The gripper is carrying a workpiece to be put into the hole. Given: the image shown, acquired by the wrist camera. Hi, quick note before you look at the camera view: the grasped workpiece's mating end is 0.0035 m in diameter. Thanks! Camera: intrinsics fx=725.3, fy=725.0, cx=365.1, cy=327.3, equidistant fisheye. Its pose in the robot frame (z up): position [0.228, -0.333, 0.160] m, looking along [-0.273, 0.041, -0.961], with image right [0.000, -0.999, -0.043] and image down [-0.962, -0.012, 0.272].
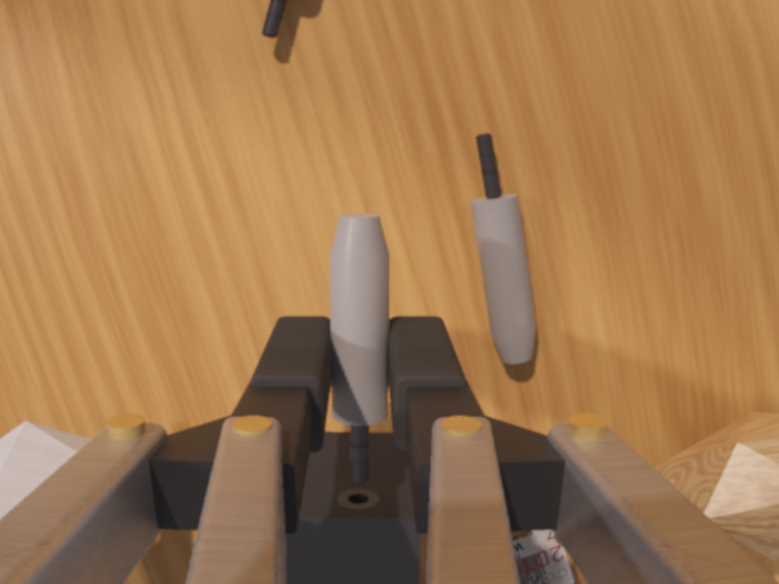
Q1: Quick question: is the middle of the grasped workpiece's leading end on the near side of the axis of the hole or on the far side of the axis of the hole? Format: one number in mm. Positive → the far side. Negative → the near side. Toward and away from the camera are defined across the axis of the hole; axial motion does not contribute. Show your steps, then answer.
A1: Tip at [360, 481], hole at [358, 499]
Gap along the axis ≈ 4.9 mm
Pushed straight in, it lands at [360, 503]
Its miss has a component of 4.4 px to the near side
Scale that way ≈ 2.5 px/mm
Offset = 4.4 / 2.5 = 1.8 mm
Answer: -1.8
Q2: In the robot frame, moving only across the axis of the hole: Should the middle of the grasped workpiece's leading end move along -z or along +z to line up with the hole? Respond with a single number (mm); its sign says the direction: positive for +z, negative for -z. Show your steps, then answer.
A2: Move right ≈ -0.4 mm, along [0.00, -1.00, -0.05]
Move to the far side ≈ 1.8 mm, along [0.00, 0.05, -1.00]
z: -0.4 × -0.05 + 1.8 × -1.0 = -1.8 mm
Answer: -1.8
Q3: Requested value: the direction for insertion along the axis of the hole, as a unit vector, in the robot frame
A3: [-1.00, 0.00, 0.00]
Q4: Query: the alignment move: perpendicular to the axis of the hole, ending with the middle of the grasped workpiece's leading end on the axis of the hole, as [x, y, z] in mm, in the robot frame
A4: [0.0, 0.5, -1.7]
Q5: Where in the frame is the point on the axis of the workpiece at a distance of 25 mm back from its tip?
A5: [359, 357]
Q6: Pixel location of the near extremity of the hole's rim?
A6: [358, 504]
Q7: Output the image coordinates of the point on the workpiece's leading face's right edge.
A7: [366, 481]
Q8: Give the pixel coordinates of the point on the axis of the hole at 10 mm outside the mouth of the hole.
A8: [358, 453]
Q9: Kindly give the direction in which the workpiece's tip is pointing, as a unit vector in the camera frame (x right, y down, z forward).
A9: [0.00, 0.96, 0.27]
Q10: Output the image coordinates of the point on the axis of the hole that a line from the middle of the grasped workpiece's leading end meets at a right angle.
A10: [358, 477]
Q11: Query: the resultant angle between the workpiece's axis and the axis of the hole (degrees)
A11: 0
